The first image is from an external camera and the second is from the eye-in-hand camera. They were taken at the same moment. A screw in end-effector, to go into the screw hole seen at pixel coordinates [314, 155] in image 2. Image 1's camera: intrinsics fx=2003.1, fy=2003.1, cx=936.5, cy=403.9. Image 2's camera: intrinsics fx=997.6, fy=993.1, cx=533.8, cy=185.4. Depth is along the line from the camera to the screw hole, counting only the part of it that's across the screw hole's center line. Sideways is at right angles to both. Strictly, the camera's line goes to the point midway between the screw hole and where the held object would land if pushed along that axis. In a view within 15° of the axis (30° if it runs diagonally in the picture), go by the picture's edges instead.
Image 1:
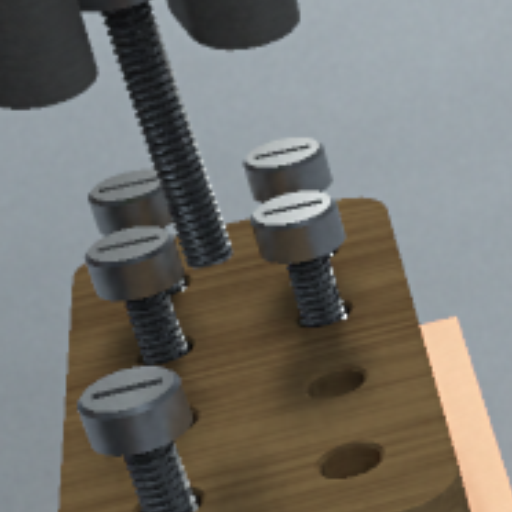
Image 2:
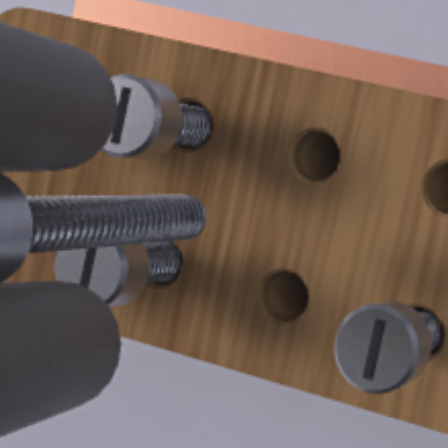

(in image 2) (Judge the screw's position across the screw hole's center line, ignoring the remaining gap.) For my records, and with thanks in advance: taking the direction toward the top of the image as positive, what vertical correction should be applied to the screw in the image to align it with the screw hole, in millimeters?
+9.2 mm
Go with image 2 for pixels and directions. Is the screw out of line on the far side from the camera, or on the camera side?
On the far side from the camera, 9.3 mm.
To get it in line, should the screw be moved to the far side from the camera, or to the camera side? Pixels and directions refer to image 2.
To the camera side, 9.3 mm.
